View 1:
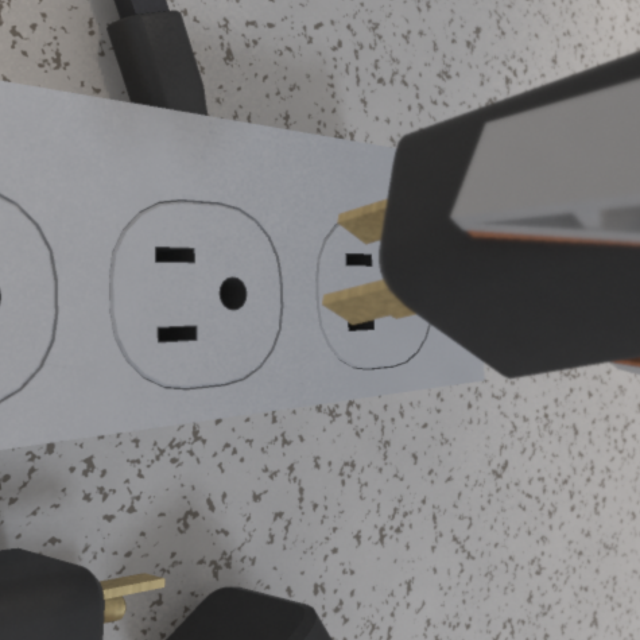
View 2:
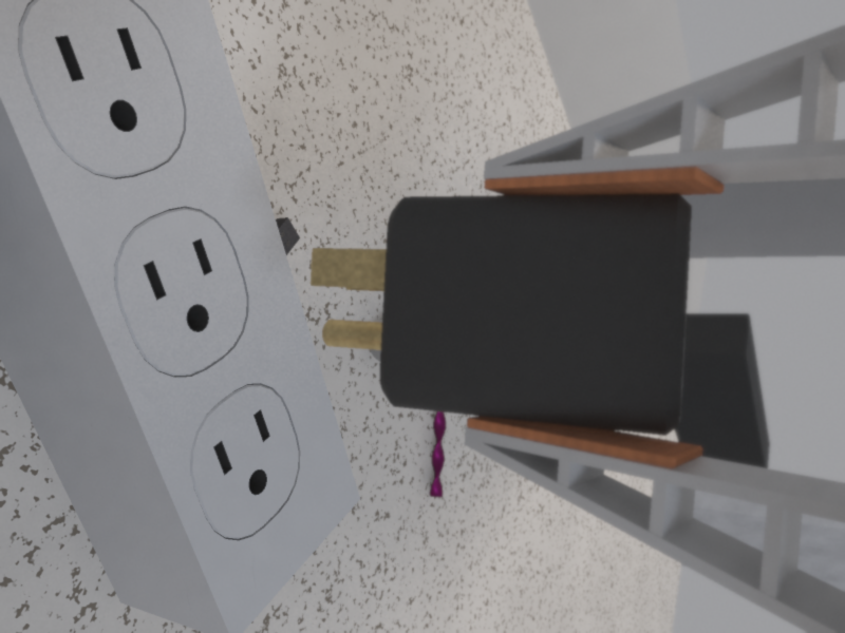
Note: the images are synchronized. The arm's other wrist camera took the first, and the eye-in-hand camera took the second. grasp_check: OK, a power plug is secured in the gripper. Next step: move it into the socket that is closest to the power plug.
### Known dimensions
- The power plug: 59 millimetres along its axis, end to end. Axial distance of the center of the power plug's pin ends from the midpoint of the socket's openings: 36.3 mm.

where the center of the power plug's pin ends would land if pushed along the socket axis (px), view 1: [211, 296]
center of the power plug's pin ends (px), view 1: [366, 285]
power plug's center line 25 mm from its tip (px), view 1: [519, 246]
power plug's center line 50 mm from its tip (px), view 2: [624, 313]
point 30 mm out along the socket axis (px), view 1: [327, 284]
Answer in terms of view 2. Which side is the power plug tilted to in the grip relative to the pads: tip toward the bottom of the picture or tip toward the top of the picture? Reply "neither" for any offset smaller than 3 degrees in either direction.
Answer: neither
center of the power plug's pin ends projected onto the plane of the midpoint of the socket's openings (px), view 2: [189, 299]
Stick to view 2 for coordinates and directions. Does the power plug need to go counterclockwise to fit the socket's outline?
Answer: Yes
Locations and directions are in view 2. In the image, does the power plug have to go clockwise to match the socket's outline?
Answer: No.
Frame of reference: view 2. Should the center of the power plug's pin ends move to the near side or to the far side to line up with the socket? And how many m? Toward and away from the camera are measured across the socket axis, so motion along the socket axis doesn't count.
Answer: near side, 0.0002 m
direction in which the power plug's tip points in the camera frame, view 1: [-0.83, 0.20, 0.52]
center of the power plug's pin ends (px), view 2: [329, 299]
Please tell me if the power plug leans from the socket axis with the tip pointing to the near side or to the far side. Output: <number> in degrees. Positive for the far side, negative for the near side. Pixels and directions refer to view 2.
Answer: -10
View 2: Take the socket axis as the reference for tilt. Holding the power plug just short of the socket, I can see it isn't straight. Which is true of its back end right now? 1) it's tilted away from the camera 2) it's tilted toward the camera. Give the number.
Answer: 1
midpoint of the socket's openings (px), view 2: [188, 291]
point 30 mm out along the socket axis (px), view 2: [300, 290]
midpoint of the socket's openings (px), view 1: [203, 294]
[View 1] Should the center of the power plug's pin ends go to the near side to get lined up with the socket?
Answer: yes
